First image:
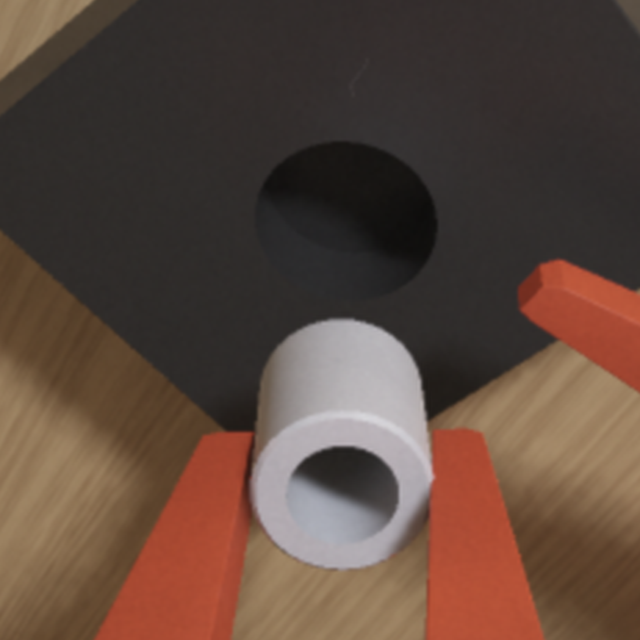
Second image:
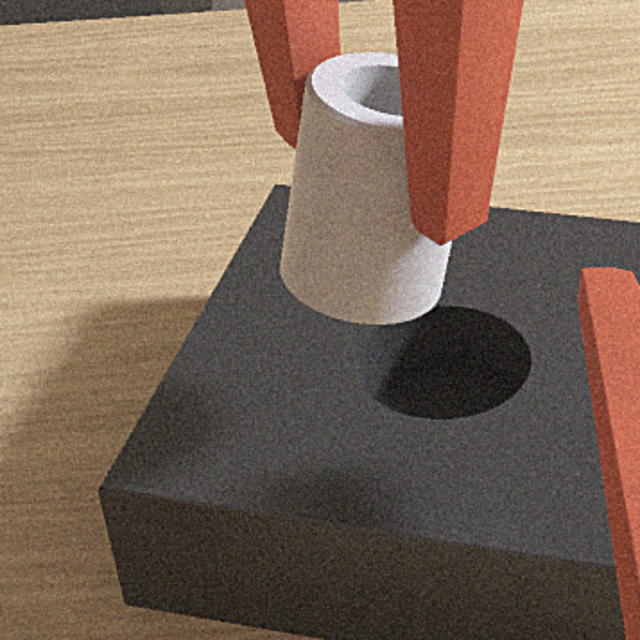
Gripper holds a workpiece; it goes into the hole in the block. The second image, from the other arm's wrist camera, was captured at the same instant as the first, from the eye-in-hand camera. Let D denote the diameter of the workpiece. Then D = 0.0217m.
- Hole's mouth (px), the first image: (346, 224)
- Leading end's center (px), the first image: (341, 394)
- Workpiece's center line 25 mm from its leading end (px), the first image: (342, 484)
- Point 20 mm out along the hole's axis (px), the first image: (336, 301)
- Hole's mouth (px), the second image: (443, 359)
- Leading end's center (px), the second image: (361, 275)
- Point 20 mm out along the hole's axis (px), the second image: (439, 249)
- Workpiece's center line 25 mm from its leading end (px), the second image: (390, 109)
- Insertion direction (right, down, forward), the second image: [0.04, 0.81, 0.59]
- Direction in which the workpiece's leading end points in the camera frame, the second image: [-0.17, 0.82, 0.54]
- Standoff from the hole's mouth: 22 mm
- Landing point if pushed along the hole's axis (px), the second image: (370, 400)
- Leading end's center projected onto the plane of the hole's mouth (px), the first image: (351, 304)

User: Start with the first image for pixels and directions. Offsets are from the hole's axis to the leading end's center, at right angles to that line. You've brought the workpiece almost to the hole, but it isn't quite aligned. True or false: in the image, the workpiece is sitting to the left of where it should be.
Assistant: False

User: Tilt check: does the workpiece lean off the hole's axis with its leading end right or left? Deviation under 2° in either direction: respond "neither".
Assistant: Left

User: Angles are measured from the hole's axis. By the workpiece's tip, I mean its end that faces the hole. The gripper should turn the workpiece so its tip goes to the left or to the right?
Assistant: So the tip goes to the right.

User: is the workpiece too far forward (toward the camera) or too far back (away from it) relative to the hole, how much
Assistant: too far back, 13 mm

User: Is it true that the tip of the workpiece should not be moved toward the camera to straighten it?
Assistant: No

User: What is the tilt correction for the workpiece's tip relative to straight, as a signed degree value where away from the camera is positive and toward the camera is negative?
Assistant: -12°
